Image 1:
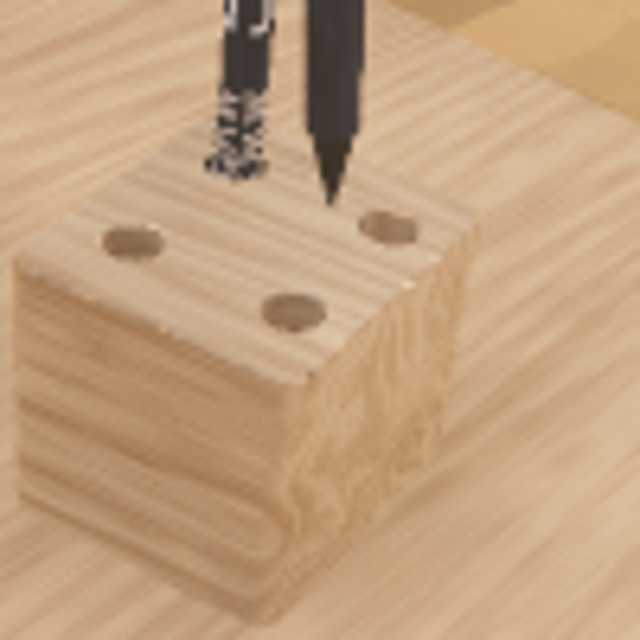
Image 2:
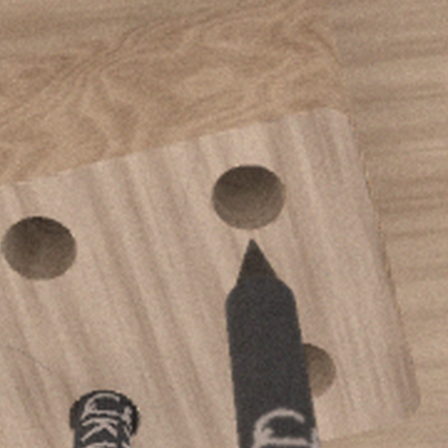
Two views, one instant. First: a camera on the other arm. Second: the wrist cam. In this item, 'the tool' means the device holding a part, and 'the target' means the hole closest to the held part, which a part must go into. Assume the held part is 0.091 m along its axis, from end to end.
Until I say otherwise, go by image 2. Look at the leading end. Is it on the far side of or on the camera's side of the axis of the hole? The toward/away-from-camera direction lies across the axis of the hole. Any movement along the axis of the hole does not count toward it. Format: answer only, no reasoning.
camera's side

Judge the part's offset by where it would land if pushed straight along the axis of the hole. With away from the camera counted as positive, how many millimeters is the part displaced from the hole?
-5.2 mm

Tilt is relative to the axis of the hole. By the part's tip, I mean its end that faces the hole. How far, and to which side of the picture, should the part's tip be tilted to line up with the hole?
2° to the right

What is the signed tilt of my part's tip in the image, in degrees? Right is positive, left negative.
-2°

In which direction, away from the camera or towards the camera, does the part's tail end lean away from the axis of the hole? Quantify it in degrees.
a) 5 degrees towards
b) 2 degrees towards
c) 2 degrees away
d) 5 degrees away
d

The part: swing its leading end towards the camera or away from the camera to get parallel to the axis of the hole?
away
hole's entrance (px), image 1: [292, 310]
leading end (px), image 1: [331, 207]
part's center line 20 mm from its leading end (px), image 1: [333, 88]
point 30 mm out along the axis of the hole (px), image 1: [311, 147]
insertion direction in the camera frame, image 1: [-0.10, 0.70, 0.70]
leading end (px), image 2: [252, 241]
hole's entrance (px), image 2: [248, 198]
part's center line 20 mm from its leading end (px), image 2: [264, 338]
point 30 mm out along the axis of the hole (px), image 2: [255, 310]
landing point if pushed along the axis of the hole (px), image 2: [247, 165]
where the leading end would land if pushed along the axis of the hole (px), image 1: [316, 326]
